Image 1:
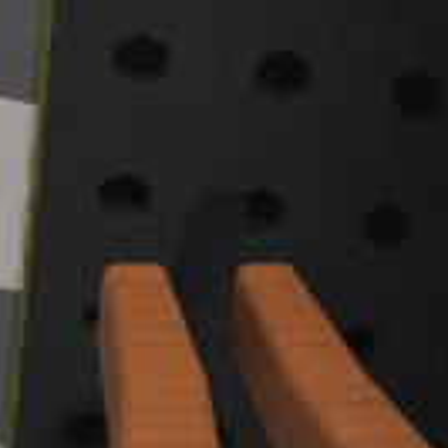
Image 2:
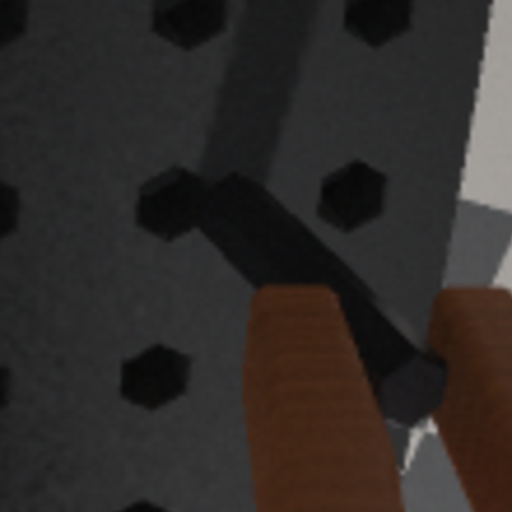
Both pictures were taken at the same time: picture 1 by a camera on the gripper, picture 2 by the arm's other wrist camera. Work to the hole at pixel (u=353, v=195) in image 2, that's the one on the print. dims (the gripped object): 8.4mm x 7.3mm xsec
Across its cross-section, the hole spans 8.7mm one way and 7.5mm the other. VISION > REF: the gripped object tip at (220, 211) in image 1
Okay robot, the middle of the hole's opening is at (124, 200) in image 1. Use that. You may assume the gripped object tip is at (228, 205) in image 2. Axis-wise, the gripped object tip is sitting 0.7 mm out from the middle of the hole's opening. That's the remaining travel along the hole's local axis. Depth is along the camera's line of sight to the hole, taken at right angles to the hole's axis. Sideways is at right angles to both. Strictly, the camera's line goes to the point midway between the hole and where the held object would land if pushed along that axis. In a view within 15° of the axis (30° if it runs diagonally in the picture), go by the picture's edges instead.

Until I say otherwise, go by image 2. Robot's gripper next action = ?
Swing the gripped object's rear end 7.4° to the left and 6.1° toward the viewer, pivoting on its tip. Shift the gripped object 11.6 mm to the right and 9.1 mm away from the viewer. Then guide it straight in.
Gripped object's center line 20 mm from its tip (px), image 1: (210, 273)
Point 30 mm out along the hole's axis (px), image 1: (129, 303)
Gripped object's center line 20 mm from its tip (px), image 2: (320, 297)
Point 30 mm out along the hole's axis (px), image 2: (465, 340)
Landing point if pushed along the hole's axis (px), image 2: (226, 202)
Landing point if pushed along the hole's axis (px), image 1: (220, 209)
